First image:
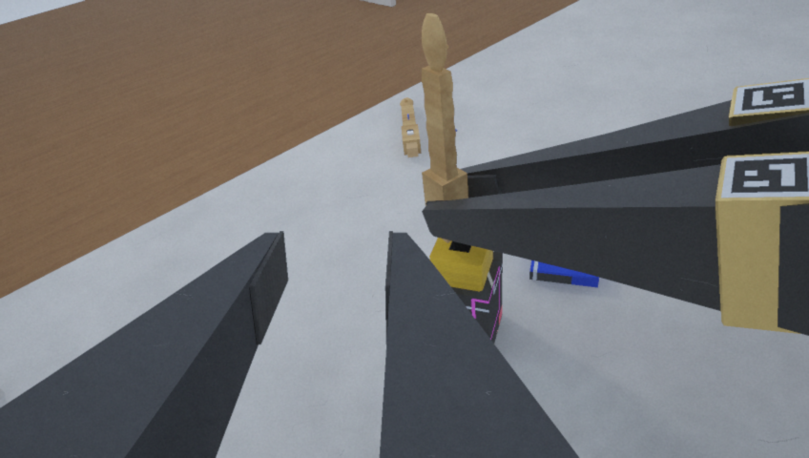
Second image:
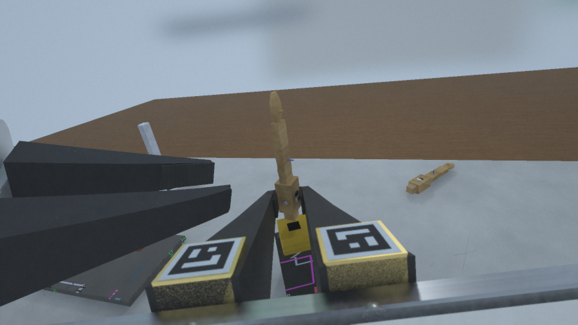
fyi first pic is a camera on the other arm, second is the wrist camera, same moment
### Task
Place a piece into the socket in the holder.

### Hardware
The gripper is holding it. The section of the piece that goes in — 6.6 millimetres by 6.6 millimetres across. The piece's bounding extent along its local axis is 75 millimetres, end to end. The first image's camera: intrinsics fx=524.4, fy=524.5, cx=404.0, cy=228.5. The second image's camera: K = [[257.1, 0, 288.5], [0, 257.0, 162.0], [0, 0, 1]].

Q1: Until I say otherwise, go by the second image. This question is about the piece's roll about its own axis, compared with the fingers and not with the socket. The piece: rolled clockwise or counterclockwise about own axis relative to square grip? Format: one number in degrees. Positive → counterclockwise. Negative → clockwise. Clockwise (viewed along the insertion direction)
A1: -26
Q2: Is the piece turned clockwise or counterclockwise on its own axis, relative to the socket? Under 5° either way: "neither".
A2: clockwise
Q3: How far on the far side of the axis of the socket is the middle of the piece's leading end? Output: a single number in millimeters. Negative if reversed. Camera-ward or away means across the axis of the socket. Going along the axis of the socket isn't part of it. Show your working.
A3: The second image: tip at x=291, y=216, socket at x=293, y=226
The first image: tip at x=448, y=234, socket at x=461, y=244
Let g be the gap along the axis, d the offset away from the second image's camera, and s the offset to the right in the second image
s ≈ -0.3 mm
In the second image it looks 5.5 mm out along the axis: 0.77 g + 0.64 d = 5.5
In the first image it looks -4.1 mm across the axis (right is positive): -0.92 d + 0.39 s = -4.1
Solving: g = 3.5 mm, d = 4.3 mm
Final answer: 4.3
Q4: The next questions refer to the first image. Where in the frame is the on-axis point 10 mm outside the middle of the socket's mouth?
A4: x=460, y=222
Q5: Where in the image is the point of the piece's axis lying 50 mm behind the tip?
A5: x=438, y=103
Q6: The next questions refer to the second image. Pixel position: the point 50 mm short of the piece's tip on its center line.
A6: x=280, y=140
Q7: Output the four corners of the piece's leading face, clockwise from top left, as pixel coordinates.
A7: x=289, y=212, x=299, y=214, x=294, y=221, x=284, y=219
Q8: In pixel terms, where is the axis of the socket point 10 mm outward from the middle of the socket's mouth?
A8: x=291, y=212
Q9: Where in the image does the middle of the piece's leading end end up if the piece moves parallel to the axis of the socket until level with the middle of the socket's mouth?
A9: x=292, y=221
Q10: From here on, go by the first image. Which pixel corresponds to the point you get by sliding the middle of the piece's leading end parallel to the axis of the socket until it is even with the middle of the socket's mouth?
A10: x=449, y=242
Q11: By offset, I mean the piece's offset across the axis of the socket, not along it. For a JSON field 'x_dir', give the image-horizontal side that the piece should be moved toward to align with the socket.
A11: right
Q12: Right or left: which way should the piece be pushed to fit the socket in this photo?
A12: It should be pushed to the right.
